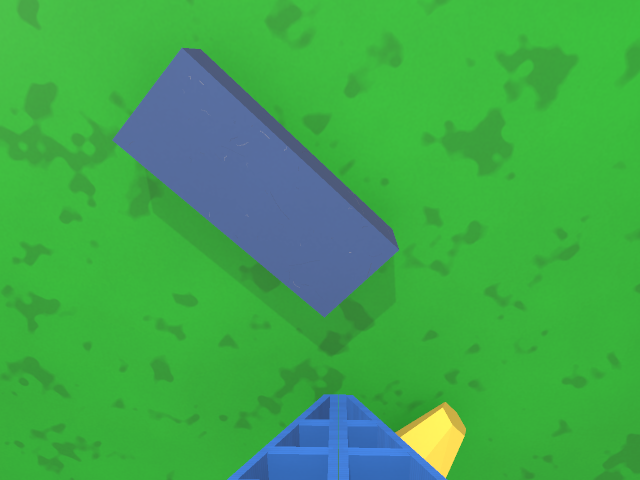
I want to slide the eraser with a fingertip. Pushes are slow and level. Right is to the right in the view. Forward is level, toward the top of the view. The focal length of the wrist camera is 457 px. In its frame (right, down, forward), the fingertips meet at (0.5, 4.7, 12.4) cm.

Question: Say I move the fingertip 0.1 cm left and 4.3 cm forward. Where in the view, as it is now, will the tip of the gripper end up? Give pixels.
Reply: (338, 268)

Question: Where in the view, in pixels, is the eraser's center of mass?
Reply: (265, 188)

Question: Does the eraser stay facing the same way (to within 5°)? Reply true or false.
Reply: false
